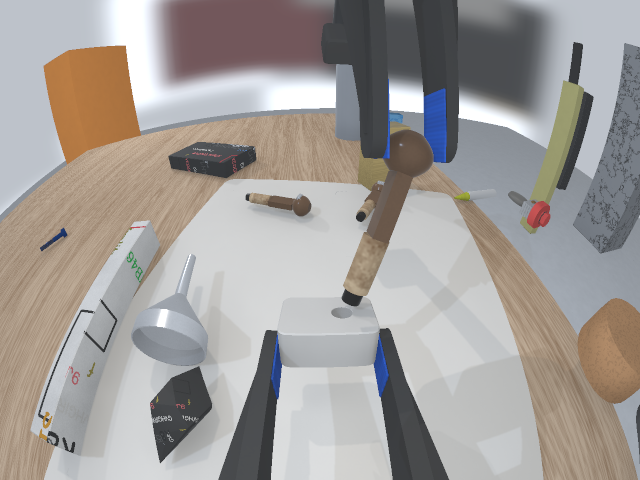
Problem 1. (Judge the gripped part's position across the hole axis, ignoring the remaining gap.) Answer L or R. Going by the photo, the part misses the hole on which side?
R
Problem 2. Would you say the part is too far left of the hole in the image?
No
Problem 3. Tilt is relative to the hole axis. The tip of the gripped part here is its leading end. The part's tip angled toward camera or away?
toward
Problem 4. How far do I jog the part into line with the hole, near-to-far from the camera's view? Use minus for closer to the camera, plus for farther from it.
-3 mm
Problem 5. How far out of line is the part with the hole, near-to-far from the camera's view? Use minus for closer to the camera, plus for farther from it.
+3 mm
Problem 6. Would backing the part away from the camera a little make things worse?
Yes
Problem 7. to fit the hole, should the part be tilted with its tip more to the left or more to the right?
right
